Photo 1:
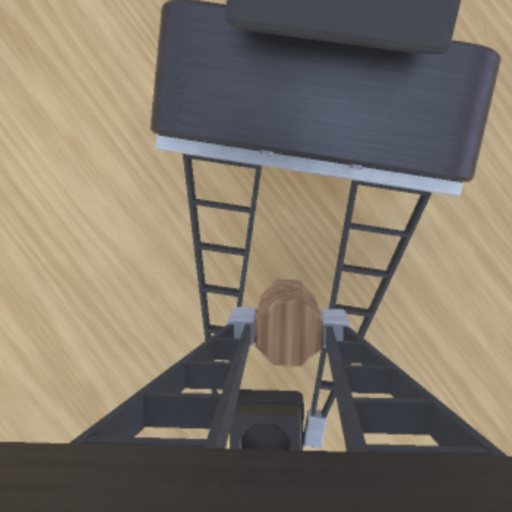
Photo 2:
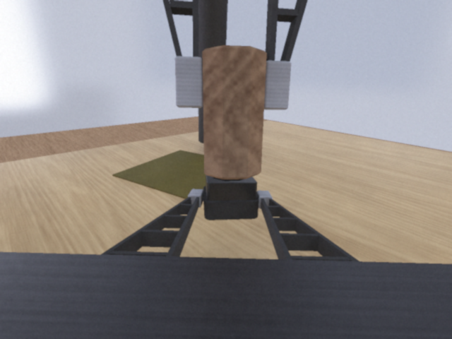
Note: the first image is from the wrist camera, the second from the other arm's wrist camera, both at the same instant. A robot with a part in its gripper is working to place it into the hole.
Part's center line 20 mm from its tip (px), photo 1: (288, 317)
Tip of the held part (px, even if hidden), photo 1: (287, 305)
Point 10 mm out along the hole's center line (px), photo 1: (263, 460)
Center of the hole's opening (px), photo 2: (229, 176)
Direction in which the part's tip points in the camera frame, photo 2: [-0.01, 0.97, 0.25]
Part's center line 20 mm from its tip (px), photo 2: (232, 117)

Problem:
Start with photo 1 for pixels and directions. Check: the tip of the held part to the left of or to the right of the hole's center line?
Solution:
Right

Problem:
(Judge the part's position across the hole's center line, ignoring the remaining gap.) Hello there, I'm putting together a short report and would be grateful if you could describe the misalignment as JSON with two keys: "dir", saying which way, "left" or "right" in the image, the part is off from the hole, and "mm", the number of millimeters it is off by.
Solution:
{"dir": "right", "mm": 5}
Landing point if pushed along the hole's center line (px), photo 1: (287, 293)
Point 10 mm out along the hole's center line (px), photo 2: (230, 161)
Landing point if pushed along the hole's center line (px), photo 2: (230, 222)
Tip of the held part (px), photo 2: (231, 171)
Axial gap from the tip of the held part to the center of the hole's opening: 20 mm

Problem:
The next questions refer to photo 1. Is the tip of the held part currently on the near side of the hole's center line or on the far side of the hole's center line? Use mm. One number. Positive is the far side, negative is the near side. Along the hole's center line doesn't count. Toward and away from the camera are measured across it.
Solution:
-71
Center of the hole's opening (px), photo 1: (265, 448)

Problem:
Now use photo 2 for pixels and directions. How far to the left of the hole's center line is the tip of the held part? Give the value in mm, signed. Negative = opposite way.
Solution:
-1
